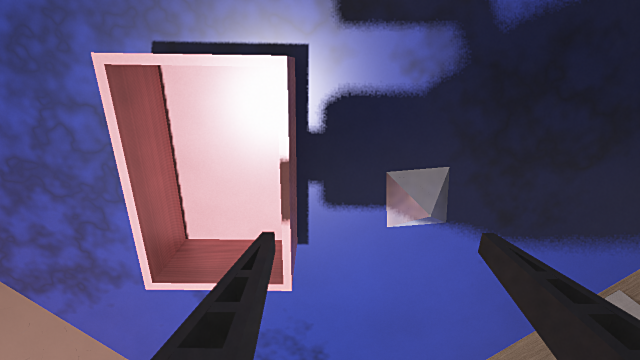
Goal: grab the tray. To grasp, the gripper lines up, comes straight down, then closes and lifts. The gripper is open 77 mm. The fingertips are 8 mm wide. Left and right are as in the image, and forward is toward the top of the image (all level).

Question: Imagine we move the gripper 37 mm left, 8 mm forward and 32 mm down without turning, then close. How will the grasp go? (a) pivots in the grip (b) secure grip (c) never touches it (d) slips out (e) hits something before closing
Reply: b

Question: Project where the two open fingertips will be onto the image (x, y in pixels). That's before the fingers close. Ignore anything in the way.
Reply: (204, 189) and (369, 190)
